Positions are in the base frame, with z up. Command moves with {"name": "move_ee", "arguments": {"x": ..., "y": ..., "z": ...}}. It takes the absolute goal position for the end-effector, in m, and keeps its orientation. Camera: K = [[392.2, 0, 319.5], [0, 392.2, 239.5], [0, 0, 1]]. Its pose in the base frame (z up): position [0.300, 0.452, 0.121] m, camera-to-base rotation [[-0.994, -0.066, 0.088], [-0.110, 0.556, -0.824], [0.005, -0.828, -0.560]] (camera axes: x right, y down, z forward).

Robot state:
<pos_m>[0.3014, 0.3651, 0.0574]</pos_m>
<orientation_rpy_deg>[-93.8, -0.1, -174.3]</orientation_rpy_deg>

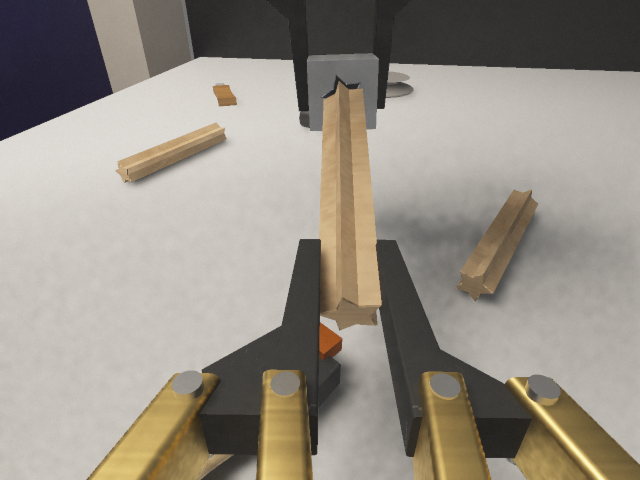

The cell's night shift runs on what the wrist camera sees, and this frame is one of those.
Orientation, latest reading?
[-93.8, -0.1, -174.3]

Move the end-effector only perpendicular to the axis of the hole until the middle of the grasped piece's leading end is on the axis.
{"name": "move_ee", "arguments": {"x": 0.3016, "y": 0.3652, "z": 0.0560}}

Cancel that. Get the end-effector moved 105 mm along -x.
{"name": "move_ee", "arguments": {"x": 0.1964, "y": 0.3651, "z": 0.0574}}
